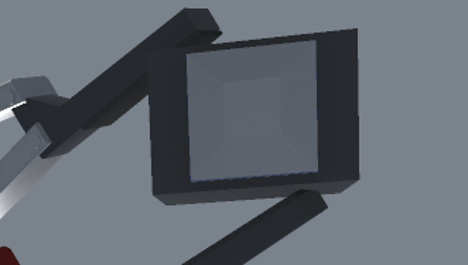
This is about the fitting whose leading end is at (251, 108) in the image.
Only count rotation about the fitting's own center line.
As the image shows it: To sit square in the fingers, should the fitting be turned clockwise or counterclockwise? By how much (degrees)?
29° counterclockwise
